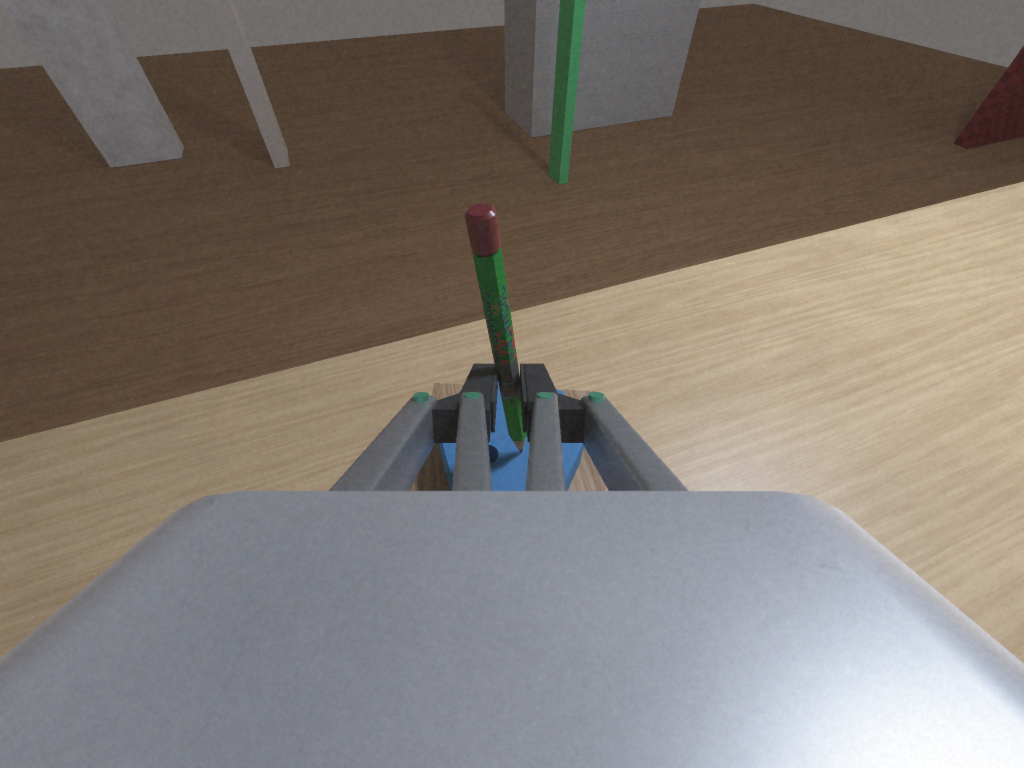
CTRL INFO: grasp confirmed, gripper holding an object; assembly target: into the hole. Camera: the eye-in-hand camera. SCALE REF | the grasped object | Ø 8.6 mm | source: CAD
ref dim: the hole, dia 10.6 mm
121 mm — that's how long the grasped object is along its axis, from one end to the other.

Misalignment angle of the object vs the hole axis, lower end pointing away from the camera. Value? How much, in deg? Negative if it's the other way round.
0
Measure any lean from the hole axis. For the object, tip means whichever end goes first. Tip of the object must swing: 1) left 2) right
1
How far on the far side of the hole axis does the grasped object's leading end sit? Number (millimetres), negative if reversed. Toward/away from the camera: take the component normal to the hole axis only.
0.7
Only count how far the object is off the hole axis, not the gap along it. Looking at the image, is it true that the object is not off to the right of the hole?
No
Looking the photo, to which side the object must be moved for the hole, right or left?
Left
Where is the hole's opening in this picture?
x=487, y=454
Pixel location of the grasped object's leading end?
x=521, y=452
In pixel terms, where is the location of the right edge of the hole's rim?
x=498, y=454
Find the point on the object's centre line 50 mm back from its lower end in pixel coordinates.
x=509, y=383
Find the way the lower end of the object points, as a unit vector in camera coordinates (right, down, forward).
[0.11, 0.66, 0.75]
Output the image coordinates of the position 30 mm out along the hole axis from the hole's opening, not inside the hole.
x=484, y=416
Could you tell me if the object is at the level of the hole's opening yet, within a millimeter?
yes
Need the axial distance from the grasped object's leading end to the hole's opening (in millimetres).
0.2 mm
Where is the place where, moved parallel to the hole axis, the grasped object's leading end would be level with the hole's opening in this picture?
x=521, y=452
